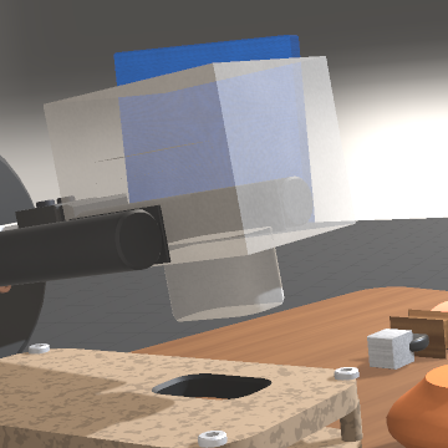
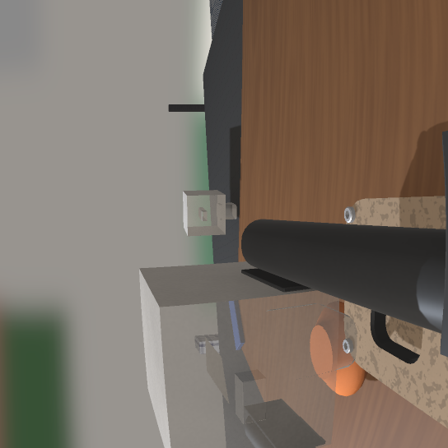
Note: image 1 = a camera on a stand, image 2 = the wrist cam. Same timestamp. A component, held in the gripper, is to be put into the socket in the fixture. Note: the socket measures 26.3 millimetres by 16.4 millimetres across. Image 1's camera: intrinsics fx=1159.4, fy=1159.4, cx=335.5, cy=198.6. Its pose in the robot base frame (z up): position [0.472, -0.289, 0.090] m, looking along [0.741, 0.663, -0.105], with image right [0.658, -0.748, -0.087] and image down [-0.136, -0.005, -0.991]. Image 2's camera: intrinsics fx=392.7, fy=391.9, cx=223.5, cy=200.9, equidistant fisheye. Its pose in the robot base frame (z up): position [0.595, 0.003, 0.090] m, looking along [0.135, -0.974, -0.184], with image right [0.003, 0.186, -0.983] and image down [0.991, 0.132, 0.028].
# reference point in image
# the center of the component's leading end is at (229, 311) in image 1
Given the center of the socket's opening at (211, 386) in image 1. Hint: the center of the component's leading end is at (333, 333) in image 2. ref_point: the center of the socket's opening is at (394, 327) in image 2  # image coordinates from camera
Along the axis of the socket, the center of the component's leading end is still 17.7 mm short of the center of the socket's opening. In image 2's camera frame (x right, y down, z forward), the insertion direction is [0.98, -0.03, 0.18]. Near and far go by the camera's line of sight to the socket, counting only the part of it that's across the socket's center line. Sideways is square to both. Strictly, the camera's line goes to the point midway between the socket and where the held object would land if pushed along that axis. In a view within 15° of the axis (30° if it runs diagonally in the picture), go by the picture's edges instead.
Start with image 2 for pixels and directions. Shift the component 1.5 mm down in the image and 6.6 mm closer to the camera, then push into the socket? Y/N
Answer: No. Swing the component's tail end 2.1° up in the image and 5.7° farther from the camera, pivoting on its tip. Then make that move, and push it straight in.
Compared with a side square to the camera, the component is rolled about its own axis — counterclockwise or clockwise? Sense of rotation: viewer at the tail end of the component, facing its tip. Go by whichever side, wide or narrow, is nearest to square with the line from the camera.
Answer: Clockwise
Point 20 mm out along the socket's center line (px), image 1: (202, 302)
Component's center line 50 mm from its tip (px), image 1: (189, 97)
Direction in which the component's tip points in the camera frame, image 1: [0.18, 0.98, 0.05]
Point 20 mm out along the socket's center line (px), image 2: (336, 337)
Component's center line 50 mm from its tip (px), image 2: (167, 358)
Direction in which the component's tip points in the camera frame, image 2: [0.96, -0.02, 0.29]
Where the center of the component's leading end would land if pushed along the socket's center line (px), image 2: (382, 324)
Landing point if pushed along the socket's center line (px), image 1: (236, 386)
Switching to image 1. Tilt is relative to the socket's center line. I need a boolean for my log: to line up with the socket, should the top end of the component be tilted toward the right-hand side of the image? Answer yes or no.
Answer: yes
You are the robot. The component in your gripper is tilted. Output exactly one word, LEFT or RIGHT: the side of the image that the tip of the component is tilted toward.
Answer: RIGHT
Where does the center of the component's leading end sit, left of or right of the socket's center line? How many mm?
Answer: Right, 5.8 mm
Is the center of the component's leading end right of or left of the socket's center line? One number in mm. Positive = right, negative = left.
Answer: +5.8
